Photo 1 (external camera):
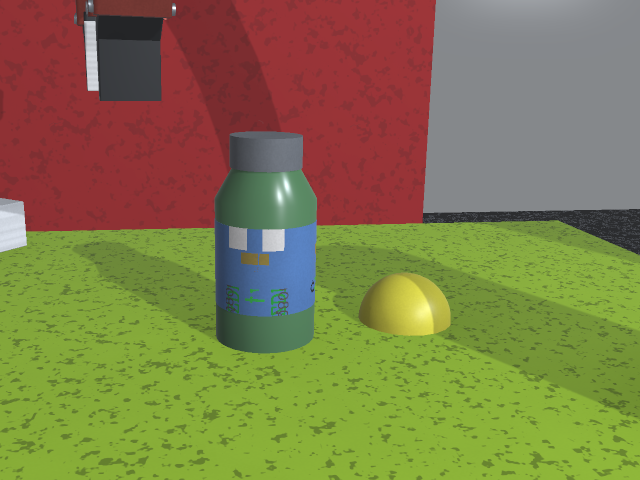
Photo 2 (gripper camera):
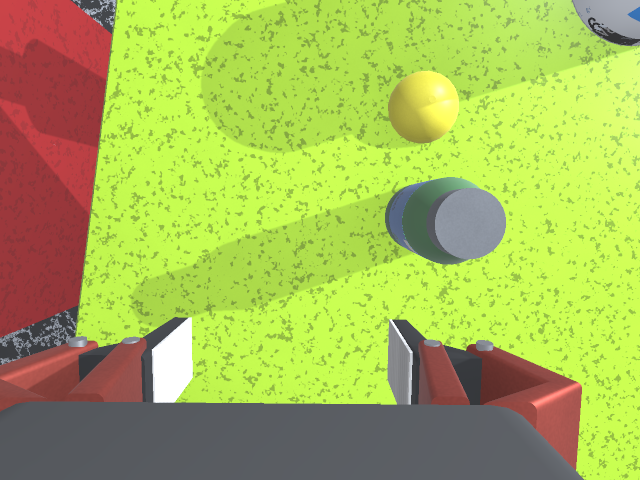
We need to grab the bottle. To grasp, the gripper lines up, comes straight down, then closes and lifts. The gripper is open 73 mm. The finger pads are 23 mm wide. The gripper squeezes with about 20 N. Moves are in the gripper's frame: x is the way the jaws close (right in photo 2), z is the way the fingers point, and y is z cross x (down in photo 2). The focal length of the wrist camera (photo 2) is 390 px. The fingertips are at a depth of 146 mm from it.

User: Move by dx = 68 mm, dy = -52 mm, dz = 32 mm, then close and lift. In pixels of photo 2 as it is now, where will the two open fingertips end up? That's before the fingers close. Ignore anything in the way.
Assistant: (367, 209) and (531, 210)

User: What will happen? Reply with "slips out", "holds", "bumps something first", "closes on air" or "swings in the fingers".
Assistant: holds
